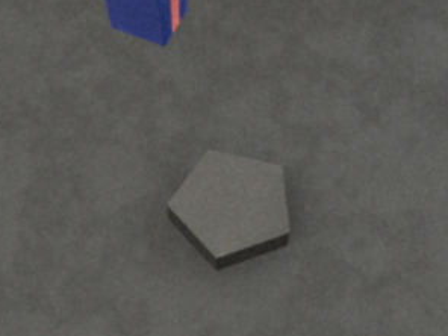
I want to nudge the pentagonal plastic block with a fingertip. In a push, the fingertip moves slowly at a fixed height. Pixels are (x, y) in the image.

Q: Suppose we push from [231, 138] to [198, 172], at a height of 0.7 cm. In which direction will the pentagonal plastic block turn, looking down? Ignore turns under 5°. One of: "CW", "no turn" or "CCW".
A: CCW
